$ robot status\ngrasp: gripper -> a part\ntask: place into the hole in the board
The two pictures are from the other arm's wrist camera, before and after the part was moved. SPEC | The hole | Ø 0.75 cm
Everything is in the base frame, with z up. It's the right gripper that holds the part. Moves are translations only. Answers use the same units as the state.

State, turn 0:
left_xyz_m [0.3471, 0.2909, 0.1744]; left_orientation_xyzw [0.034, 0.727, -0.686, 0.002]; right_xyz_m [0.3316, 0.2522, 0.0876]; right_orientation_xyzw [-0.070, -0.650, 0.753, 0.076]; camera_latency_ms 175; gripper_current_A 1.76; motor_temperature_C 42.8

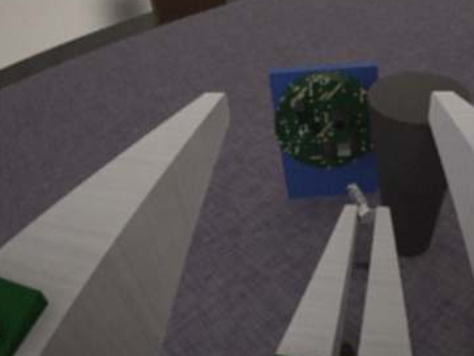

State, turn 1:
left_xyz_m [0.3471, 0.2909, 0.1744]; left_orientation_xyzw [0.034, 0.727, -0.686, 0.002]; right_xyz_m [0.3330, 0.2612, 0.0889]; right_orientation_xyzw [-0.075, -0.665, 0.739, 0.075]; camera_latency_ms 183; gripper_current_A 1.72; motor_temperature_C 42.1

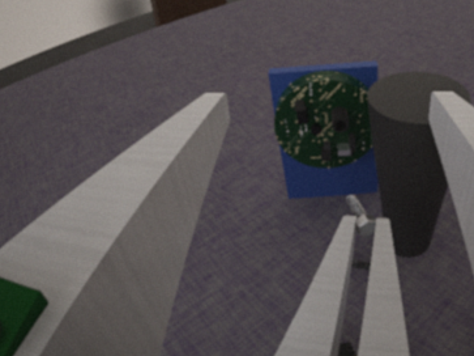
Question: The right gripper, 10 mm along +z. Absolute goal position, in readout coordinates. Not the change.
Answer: [0.3330, 0.2612, 0.0989]
